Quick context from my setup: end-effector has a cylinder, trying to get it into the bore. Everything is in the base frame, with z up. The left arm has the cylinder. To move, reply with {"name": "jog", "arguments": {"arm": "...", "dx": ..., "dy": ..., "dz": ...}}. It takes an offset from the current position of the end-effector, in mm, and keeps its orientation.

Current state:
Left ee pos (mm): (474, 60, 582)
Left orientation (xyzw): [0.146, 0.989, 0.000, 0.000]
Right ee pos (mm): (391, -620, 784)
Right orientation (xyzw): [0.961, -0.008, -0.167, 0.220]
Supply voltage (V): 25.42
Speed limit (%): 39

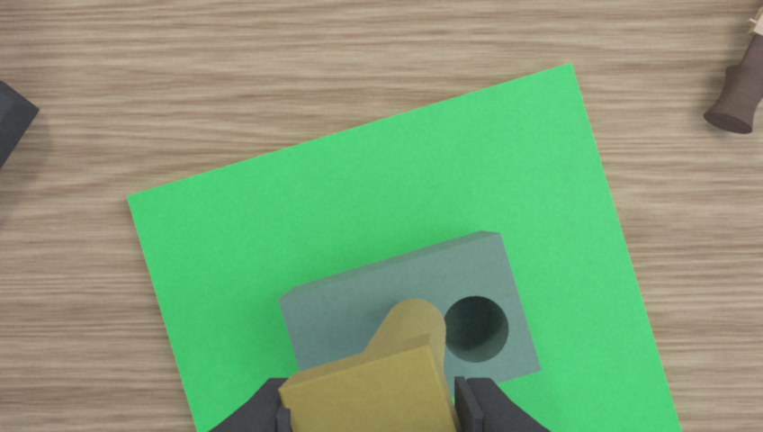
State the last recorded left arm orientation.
[0.146, 0.989, 0.000, 0.000]

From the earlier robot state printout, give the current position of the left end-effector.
(474, 60, 582)
